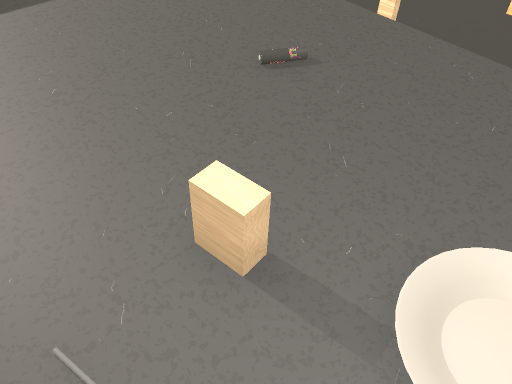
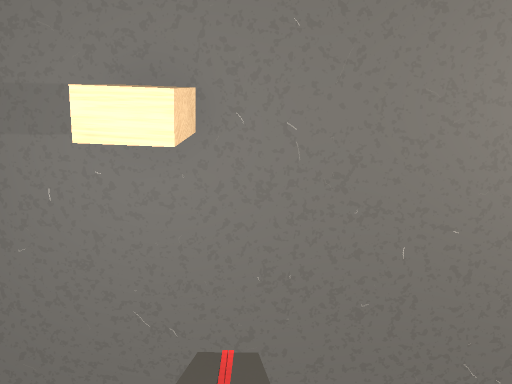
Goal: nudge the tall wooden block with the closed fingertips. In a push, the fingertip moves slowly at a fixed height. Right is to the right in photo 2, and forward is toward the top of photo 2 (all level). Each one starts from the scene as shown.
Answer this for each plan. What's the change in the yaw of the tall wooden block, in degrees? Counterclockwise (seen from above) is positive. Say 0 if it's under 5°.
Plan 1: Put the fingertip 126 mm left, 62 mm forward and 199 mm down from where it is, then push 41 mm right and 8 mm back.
0
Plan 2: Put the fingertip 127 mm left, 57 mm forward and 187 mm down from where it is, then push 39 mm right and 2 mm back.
0
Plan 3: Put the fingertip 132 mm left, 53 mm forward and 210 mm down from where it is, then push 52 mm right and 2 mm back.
0
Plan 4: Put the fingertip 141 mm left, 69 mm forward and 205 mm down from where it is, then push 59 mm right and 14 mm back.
0
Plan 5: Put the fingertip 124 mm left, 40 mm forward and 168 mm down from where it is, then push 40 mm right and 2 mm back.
12
